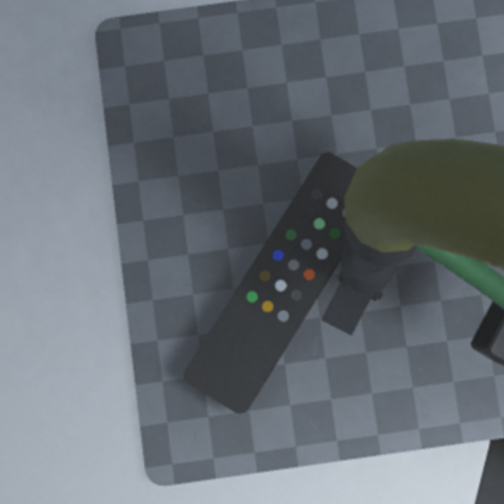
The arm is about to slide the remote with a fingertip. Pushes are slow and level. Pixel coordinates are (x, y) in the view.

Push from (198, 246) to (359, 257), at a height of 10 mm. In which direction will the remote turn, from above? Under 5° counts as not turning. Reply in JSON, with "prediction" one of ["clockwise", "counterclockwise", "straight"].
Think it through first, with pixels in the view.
In the view, it goes mostly right.
The center of mass is at (284, 282).
The push's line passes above the center of mass.
Pushing right, above the center of mass, turns it clockwise.
Answer: {"prediction": "clockwise"}
